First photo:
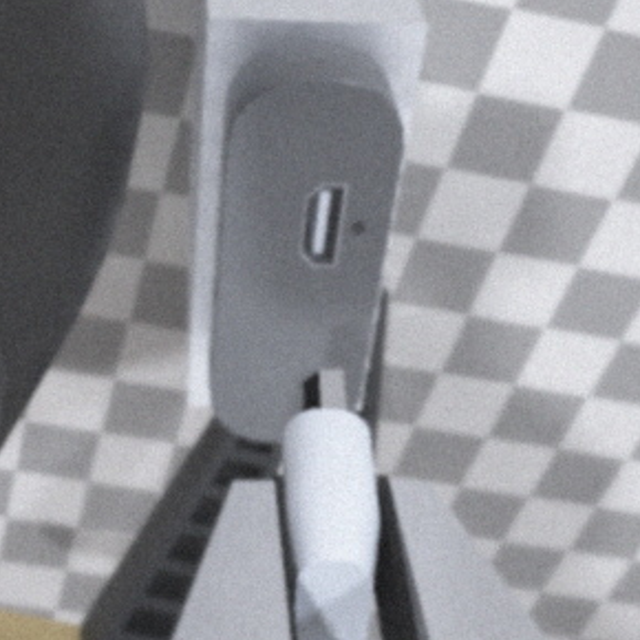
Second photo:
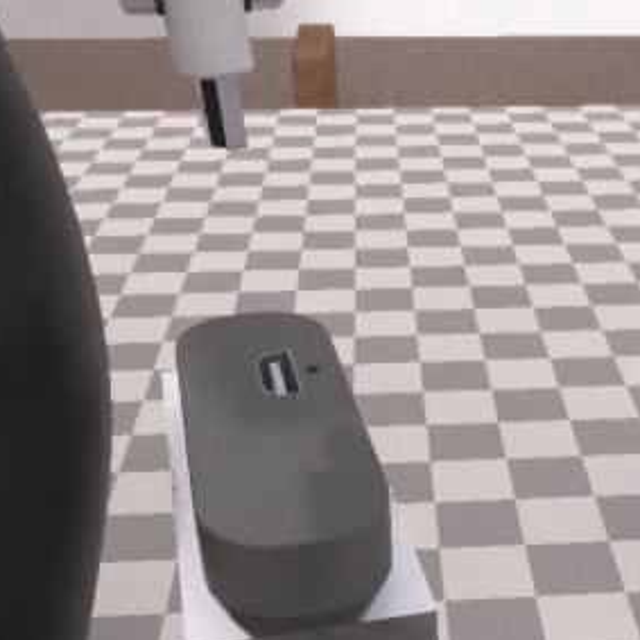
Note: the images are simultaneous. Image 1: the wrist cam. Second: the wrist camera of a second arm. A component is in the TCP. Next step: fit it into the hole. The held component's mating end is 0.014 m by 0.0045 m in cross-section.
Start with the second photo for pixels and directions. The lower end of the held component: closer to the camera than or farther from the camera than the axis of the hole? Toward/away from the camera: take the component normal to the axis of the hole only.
Closer

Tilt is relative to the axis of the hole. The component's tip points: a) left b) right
b

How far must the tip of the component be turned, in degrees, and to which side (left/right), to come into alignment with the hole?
4 degrees, left

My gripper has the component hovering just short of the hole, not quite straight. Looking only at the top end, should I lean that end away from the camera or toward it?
Toward the camera.

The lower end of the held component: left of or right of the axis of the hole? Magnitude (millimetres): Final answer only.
4 mm left
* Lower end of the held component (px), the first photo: [319, 412]
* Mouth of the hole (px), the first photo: [322, 226]
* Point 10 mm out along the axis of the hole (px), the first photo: [329, 270]
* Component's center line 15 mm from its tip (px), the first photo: [325, 515]
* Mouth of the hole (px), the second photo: [277, 373]
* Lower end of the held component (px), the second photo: [225, 138]
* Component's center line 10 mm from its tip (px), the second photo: [210, 58]
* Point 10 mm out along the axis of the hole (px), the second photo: [271, 311]
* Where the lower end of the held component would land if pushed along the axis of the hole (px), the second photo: [252, 377]
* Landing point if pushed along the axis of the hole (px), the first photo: [295, 227]

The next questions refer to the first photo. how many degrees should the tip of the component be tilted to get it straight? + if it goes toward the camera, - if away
+4°

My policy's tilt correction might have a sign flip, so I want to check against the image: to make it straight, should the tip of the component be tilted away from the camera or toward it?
The tip should be tilted toward the camera.
